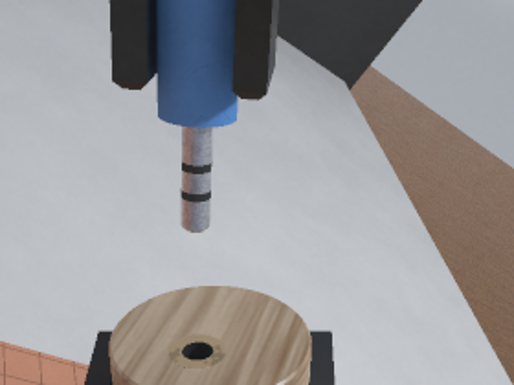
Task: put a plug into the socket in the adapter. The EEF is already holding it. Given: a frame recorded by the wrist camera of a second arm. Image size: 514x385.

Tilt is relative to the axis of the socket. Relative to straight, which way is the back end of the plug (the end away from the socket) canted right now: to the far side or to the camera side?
Far side
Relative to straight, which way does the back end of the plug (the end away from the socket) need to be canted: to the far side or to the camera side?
Camera side
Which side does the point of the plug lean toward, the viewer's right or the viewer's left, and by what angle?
The viewer's left, 3°
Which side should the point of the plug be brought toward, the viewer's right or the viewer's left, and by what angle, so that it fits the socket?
The viewer's right, 3°
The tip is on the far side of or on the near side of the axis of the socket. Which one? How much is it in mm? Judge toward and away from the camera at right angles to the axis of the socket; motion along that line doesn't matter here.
Far side, 2 mm
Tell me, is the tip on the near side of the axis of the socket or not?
No
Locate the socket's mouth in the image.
(197, 351)
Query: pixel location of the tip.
(195, 228)
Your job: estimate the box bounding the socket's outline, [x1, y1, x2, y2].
[181, 342, 213, 360]
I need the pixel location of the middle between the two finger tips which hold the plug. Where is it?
(198, 81)
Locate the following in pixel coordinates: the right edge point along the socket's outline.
(213, 350)
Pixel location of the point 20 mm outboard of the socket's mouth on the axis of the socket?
(192, 216)
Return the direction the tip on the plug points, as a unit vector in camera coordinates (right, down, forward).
[-0.07, 0.88, 0.47]
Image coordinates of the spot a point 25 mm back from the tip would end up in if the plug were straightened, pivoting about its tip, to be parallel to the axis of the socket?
(187, 18)
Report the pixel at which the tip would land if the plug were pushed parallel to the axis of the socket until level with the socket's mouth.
(199, 344)
